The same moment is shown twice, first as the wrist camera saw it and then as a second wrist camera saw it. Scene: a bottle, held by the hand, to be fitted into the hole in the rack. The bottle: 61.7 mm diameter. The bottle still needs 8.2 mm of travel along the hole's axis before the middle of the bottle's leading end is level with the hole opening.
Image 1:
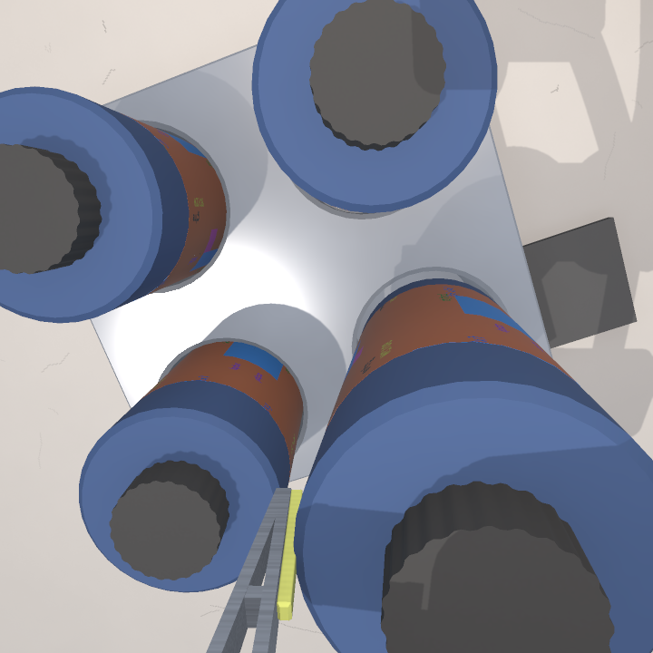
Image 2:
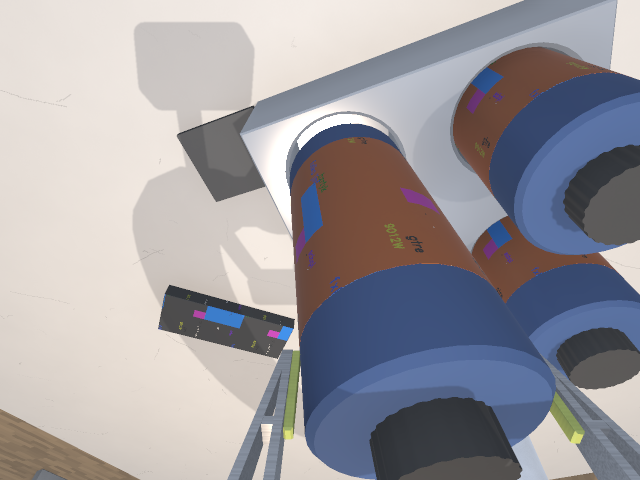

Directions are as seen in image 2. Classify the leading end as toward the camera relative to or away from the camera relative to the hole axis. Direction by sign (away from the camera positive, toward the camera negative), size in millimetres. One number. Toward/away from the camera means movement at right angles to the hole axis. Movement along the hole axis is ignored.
-0.4
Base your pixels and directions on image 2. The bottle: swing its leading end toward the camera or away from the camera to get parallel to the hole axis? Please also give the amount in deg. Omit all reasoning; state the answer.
away, 1°
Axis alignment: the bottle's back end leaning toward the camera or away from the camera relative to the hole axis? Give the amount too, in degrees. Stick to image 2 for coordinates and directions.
away, 1°
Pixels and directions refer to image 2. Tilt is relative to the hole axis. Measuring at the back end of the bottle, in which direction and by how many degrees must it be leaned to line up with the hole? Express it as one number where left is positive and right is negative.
+7°
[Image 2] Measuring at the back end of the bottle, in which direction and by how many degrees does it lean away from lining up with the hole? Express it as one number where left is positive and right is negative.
-7°
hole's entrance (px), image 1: (432, 347)
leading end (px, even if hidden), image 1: (435, 353)
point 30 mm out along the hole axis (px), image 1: (446, 368)
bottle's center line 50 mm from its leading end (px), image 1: (444, 394)
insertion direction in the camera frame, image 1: [0.02, -0.22, 0.98]
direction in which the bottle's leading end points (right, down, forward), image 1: [0.14, -0.21, 0.97]
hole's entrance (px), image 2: (345, 172)
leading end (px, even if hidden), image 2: (346, 178)
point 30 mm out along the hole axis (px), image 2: (348, 199)
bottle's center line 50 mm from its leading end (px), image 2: (364, 232)
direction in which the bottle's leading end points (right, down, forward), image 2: [-0.10, -0.60, 0.80]
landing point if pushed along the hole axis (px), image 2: (345, 172)
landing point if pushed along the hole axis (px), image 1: (432, 348)
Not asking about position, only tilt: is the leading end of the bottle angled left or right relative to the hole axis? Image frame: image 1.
right
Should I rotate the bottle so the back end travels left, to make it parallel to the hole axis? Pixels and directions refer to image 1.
no
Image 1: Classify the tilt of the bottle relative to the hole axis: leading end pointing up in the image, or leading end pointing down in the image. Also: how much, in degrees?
down, 1°
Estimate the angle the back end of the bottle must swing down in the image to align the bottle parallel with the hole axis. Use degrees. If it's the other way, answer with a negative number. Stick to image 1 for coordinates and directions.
1
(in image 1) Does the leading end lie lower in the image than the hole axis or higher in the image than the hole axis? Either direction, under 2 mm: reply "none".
none
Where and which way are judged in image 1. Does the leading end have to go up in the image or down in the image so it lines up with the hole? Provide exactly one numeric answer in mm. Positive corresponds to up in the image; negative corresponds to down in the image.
0.4
